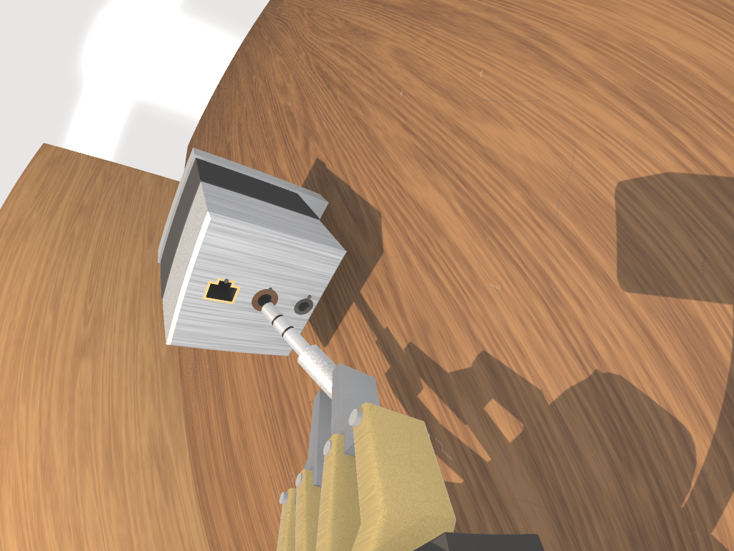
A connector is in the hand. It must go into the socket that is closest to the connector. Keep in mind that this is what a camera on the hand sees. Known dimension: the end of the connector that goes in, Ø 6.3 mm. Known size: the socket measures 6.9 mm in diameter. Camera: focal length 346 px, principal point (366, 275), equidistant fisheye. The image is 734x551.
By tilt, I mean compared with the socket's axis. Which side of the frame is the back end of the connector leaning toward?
Right
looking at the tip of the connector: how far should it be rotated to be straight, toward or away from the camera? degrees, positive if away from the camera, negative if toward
+15°
